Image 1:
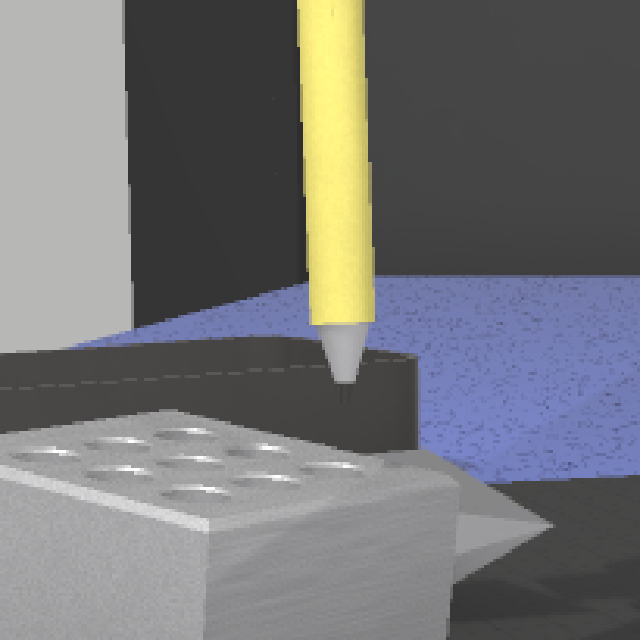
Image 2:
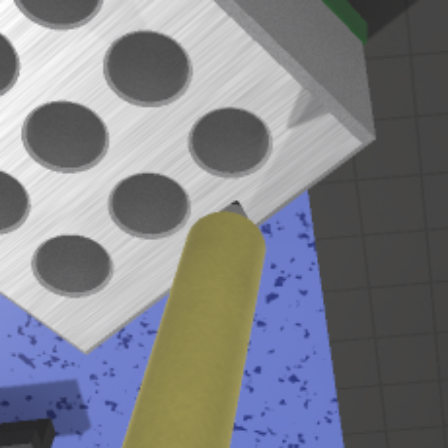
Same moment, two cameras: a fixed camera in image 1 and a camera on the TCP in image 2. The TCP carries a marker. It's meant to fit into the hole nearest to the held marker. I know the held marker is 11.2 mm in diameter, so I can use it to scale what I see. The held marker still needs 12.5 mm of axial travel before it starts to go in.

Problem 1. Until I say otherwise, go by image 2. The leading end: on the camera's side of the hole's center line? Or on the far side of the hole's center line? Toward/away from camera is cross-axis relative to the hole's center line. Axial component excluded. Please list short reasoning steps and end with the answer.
Image 2: leading end at [236, 204], hole at [230, 143]
Image 1: leading end at [345, 402], hole at [332, 469]
Let g be the gap along the axis, d the offset away from image 2's camera, and s the offset to the right in image 2
s ≈ 1.1 mm
In image 2 it looks 9.1 mm out along the axis: 0.54 g + 0.84 d = 9.1
In image 1 it looks 11.7 mm out along the axis: 0.98 g - 0.2 d + 0.02 s = 11.7
Solving: g = 12.5 mm, d = 2.8 mm
Final answer: far side
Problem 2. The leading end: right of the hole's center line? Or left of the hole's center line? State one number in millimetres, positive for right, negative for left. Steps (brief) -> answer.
Leading end at [236, 204], hole at [230, 143]
Gap along the axis ≈ 12.5 mm
Pushed straight in, it lands at [237, 158]
Its miss has a component of 7.4 px right
Scale that way ≈ 6.41 px/mm
Offset = 7.4 / 6.41 = 1.2 mm
Final answer: 1.2
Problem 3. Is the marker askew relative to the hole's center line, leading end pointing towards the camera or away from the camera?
away
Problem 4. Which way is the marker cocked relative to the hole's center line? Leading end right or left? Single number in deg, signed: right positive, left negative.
6
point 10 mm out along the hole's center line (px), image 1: [336, 413]
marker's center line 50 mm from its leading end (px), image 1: [334, 104]
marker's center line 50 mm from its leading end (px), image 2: [188, 397]
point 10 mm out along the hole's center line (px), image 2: [229, 179]
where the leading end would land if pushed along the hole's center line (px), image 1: [340, 473]
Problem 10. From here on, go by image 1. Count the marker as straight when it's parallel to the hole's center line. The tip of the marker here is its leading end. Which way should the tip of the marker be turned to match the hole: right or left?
Left
